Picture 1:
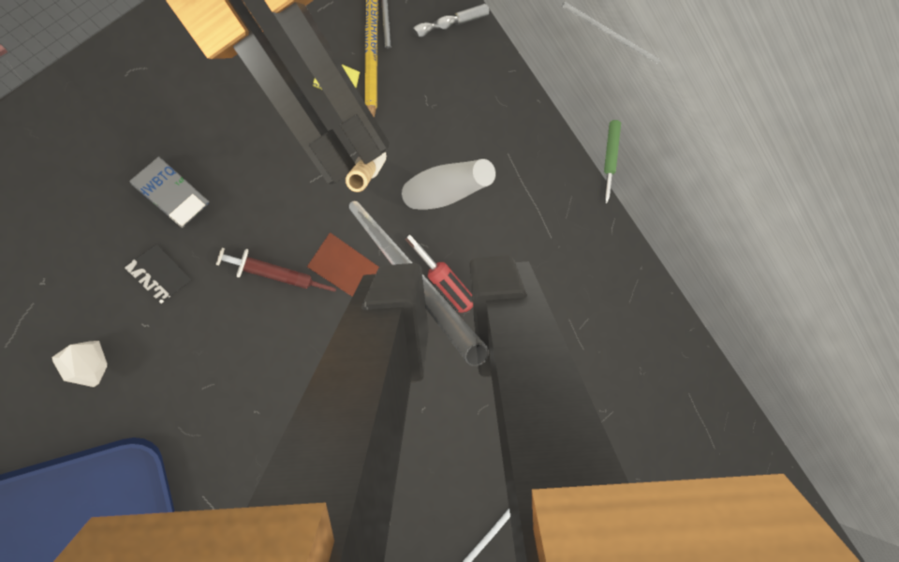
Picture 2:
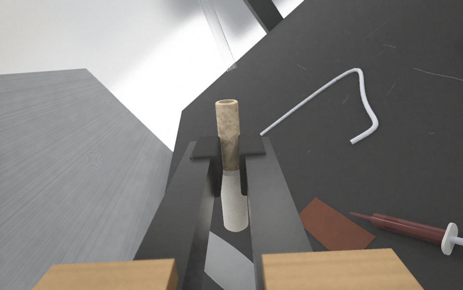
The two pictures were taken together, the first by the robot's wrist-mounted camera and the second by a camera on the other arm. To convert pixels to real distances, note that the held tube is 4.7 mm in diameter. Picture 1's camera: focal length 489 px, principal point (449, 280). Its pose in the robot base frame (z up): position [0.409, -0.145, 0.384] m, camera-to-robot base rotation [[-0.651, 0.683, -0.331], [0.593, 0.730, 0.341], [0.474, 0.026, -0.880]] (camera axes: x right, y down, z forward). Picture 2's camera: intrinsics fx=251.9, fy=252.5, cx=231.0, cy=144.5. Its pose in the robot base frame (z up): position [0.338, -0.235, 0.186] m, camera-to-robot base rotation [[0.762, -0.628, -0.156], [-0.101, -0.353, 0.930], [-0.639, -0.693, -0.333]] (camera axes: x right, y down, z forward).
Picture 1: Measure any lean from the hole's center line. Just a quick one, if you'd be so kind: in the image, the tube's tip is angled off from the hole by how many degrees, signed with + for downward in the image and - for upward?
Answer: +4°
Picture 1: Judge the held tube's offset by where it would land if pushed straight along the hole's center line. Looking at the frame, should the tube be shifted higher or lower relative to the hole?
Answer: Higher
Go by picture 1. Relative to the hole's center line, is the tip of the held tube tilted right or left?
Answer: left
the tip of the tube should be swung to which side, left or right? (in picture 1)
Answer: right
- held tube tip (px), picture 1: (354, 206)
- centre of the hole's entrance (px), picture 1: (356, 181)
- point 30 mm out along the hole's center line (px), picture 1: (343, 199)
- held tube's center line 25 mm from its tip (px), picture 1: (364, 218)
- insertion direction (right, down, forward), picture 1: [0.00, -0.42, 0.91]
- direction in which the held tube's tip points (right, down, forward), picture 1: [-0.33, -0.33, 0.89]
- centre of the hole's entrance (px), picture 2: (226, 101)
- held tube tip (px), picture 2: (232, 69)
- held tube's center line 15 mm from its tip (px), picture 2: (218, 35)
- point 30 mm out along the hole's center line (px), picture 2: (220, 24)
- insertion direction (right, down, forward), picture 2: [0.07, 0.93, 0.36]
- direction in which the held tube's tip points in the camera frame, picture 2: [0.39, 0.89, 0.24]
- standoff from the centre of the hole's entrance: 13 mm
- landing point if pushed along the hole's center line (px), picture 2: (234, 97)
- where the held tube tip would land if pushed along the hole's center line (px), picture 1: (359, 198)
